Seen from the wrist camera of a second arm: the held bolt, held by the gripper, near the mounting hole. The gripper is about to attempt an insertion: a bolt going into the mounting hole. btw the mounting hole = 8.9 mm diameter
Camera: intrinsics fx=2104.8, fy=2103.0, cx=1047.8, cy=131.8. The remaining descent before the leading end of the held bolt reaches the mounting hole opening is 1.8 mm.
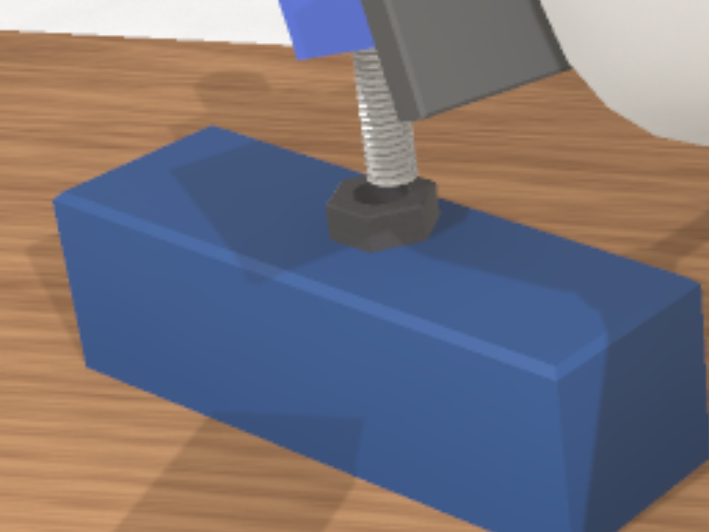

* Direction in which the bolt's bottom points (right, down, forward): [-0.01, 0.93, 0.37]
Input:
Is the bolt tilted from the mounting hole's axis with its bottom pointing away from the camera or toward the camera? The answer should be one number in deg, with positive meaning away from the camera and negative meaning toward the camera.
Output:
-3.4
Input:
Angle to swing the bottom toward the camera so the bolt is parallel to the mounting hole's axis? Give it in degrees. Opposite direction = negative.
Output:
-3.4
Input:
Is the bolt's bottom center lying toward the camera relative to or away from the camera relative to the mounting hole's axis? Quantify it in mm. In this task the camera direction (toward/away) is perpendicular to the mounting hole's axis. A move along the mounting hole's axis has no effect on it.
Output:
1 mm away
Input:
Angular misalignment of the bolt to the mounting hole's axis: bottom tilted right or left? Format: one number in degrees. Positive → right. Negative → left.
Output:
-0.3
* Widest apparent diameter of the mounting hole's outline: 59 px
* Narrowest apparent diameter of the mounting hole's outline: 25 px
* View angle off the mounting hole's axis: 64.1°
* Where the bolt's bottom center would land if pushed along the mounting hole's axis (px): x=394, y=187
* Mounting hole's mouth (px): x=381, y=191
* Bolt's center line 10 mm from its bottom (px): x=385, y=118
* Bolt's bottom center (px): x=392, y=177
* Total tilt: 3.4°
